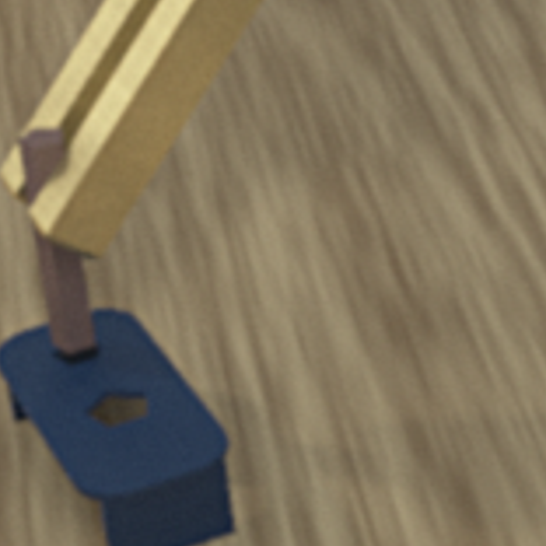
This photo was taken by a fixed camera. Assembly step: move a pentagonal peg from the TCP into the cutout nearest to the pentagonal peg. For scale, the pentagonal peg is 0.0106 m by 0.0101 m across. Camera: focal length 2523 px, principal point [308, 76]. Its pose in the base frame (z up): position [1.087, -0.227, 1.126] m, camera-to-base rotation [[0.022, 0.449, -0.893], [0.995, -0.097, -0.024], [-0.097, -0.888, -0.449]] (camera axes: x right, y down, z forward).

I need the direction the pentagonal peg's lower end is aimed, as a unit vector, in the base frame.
[0.00, 0.00, -1.00]

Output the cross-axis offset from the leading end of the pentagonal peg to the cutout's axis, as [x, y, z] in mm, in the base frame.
[0.0, 0.1, 0.0]

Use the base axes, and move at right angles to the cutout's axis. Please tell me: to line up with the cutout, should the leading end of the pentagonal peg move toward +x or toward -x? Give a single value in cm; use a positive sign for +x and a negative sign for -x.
0.00

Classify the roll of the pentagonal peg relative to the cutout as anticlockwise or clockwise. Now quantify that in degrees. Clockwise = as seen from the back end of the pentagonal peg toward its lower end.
Unclear from this view: probably between 17.0 degrees clockwise and 17.0 degrees anticlockwise. I'd look again from closer, or from another side.

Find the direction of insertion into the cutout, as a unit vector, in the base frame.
[0.00, 0.00, -1.00]

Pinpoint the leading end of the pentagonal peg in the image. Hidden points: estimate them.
[75, 340]

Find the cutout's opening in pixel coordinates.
[78, 351]

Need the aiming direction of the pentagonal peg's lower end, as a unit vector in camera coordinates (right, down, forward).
[0.10, 0.89, 0.45]

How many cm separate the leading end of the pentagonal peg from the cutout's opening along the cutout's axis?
0.32 cm

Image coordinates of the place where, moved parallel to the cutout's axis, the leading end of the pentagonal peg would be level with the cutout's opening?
[77, 351]
